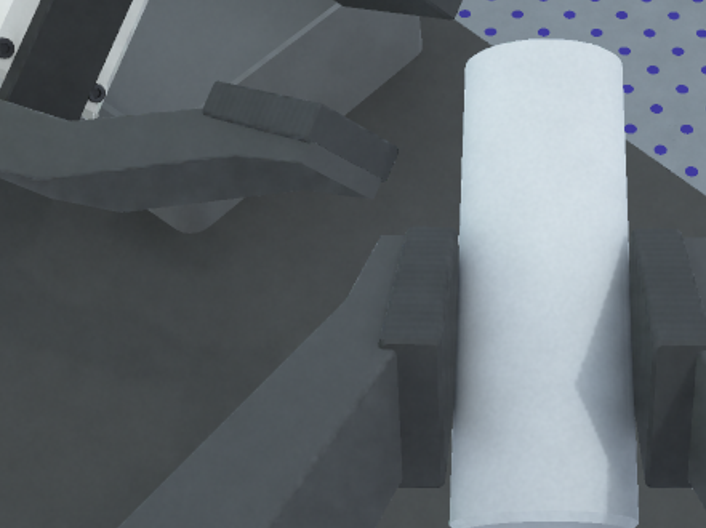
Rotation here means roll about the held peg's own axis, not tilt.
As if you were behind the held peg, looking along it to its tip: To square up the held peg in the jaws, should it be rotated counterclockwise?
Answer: no
